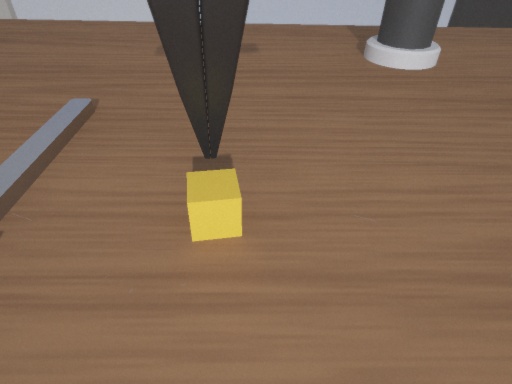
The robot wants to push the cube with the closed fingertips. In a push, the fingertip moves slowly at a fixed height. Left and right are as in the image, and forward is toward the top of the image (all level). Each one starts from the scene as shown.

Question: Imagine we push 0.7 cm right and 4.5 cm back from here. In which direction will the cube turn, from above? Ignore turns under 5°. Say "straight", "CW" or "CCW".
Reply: straight

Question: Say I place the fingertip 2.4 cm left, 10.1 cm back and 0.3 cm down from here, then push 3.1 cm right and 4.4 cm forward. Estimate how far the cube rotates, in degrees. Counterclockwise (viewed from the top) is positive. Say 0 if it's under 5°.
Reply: 0

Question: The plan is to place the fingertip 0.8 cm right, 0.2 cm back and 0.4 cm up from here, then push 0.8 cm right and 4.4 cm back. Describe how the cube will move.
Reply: It slides, and turns clockwise by about 20° (seen from above).

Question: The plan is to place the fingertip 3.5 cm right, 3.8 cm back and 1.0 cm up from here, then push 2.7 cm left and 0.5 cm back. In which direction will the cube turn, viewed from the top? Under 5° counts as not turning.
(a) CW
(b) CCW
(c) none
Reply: b

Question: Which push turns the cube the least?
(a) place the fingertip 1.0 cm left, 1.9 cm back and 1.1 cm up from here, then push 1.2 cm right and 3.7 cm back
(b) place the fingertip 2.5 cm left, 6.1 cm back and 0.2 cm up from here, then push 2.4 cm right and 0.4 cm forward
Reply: (b)

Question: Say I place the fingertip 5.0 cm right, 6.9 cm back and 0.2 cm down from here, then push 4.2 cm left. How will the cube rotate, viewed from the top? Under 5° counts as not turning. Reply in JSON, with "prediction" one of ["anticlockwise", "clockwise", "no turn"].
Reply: {"prediction": "clockwise"}

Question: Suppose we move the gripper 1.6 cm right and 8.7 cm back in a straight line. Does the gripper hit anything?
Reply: Yes

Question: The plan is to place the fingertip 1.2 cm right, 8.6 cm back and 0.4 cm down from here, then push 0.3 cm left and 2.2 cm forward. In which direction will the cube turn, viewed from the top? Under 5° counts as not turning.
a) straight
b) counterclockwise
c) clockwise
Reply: a

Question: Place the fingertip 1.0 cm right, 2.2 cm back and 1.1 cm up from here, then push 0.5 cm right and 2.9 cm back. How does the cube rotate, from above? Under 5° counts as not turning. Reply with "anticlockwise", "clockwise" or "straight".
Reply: clockwise
